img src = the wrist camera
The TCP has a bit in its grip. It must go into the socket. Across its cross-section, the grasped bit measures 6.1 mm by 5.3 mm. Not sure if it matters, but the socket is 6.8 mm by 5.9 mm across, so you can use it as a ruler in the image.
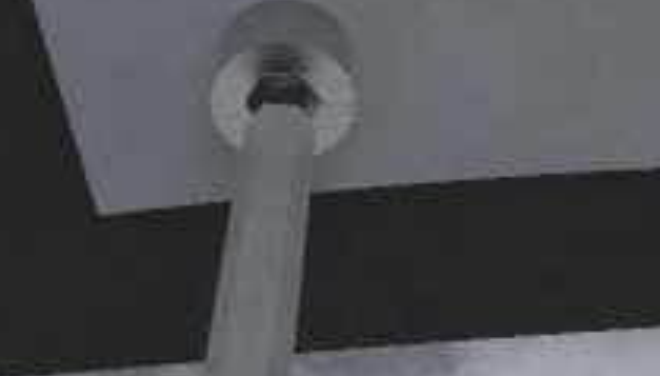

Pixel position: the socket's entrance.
(282,104)

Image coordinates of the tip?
(280,126)

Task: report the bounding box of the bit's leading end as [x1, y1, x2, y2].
[247, 101, 314, 151]

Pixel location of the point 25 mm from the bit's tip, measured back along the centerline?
(251,341)

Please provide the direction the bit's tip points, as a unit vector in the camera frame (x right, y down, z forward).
[0.09, -0.81, 0.58]

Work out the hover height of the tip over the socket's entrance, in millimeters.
4.4 mm

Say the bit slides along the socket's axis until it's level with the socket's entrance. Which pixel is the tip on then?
(281,98)

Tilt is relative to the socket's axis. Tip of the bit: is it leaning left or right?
Right.

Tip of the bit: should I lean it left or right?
Left.

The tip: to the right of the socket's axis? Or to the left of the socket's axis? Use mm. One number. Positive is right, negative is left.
-0.1

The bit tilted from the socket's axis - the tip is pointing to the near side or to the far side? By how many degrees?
Near side, 3°

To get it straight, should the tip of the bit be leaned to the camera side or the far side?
Lean it 3° to the far side.

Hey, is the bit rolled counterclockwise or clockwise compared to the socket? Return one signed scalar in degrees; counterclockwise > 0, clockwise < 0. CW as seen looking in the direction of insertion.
-11

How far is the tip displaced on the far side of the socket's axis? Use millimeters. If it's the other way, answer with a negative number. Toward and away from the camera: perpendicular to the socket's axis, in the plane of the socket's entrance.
-0.6
